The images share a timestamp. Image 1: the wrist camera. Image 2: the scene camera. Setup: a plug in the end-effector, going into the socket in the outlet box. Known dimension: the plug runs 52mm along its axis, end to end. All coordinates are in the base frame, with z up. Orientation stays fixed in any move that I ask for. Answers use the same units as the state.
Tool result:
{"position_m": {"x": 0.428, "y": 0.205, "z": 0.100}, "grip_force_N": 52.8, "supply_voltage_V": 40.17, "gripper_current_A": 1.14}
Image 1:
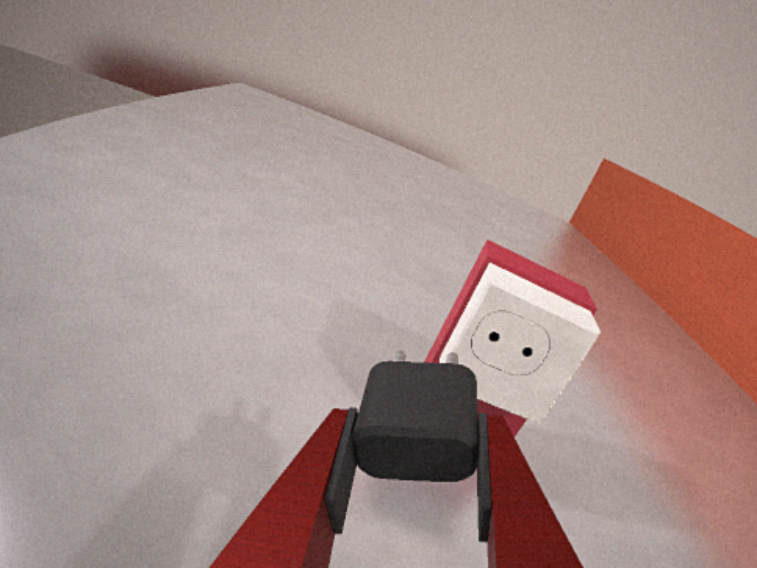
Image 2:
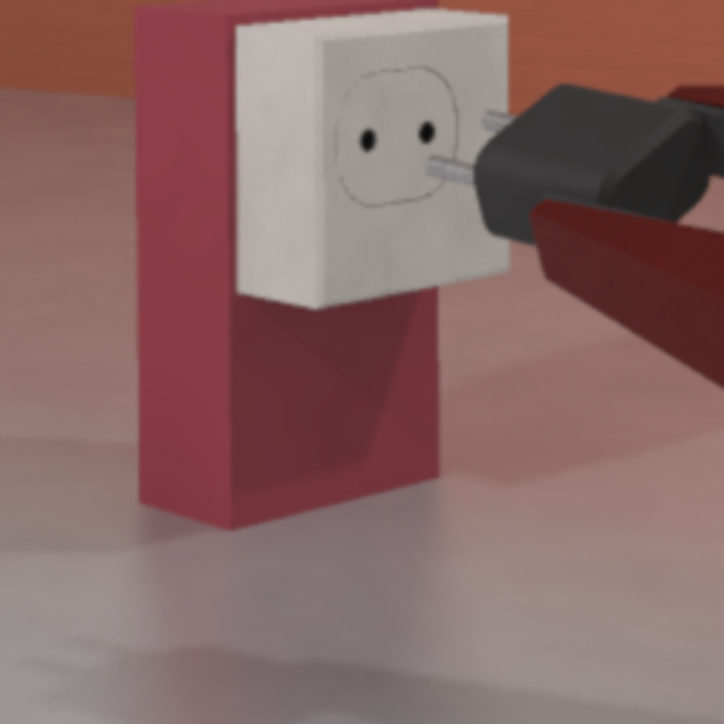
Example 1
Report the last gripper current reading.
1.14 A
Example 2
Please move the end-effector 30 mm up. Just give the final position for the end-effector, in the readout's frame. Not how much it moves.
{"x": 0.428, "y": 0.205, "z": 0.130}
